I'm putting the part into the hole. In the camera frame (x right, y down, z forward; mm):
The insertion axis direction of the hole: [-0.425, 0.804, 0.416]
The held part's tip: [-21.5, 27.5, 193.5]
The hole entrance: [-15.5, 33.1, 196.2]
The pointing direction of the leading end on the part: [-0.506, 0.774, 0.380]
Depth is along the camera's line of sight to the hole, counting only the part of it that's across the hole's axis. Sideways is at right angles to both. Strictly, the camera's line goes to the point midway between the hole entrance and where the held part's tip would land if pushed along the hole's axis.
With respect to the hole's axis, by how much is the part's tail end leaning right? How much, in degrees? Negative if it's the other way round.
4.9

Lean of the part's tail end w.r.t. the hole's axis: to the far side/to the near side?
far side

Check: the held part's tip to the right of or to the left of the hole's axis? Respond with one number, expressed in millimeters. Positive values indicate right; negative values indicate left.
-7.9
